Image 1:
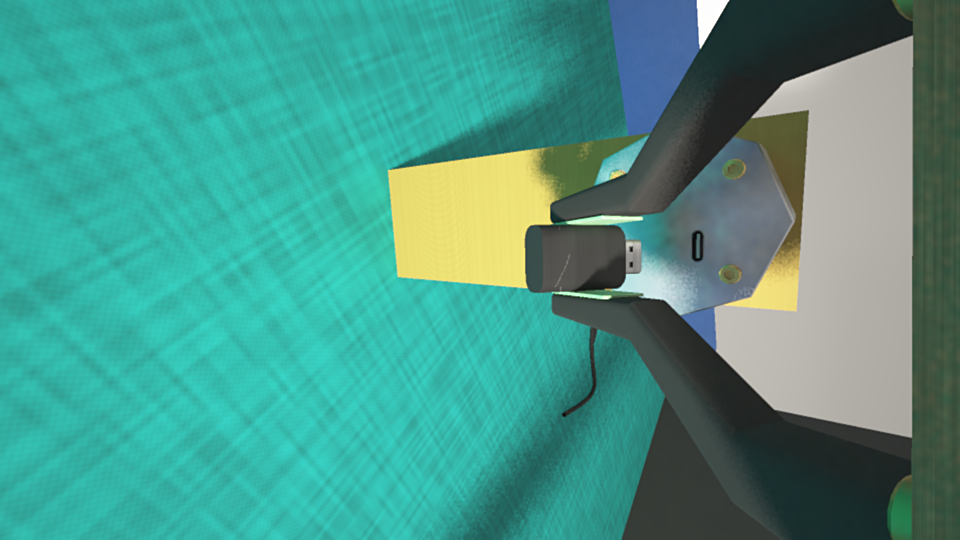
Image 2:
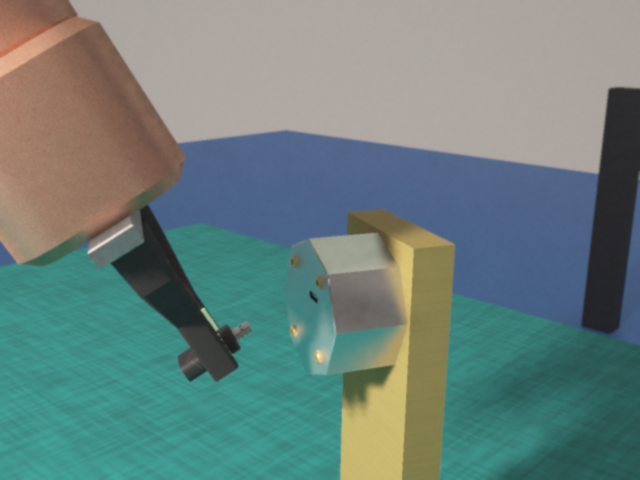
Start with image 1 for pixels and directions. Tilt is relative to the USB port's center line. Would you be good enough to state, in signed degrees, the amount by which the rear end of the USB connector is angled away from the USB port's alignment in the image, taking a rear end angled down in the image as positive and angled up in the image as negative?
-3°

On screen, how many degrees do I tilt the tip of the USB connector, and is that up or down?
3°, up

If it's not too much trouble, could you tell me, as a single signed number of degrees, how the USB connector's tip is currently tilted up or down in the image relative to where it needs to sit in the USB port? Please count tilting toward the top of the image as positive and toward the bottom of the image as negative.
-3°

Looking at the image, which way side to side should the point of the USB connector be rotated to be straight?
Left

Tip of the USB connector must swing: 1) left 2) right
1

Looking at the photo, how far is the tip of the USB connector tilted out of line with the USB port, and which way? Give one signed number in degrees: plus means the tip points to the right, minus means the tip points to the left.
31°

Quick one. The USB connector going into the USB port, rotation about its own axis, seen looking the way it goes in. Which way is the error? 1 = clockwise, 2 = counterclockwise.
2

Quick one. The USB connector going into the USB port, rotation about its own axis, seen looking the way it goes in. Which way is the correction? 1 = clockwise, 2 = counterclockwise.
1

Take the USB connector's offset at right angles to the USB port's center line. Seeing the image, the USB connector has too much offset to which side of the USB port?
The left

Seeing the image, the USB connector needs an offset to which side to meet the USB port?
The right

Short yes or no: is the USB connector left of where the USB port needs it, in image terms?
Yes
